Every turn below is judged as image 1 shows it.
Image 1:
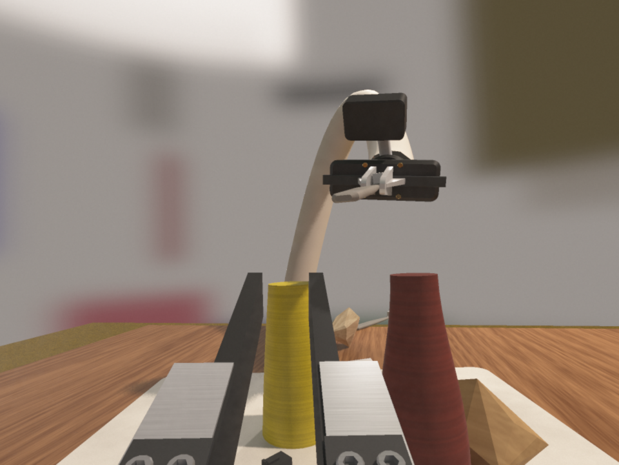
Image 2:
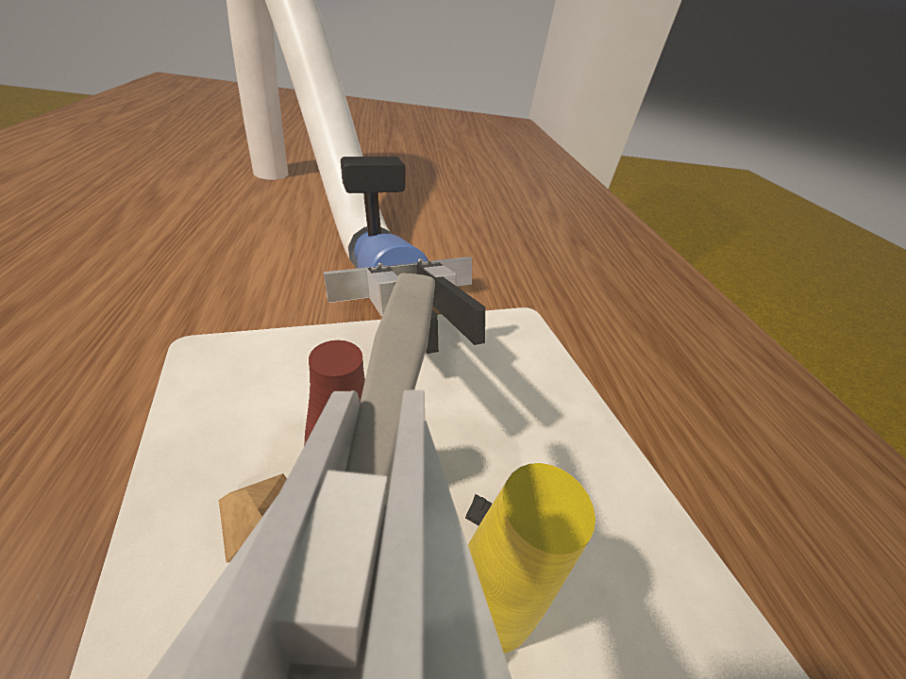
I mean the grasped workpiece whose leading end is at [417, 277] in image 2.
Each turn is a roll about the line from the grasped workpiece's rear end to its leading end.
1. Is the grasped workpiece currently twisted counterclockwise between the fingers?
Yes
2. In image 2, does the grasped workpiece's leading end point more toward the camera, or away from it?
Away
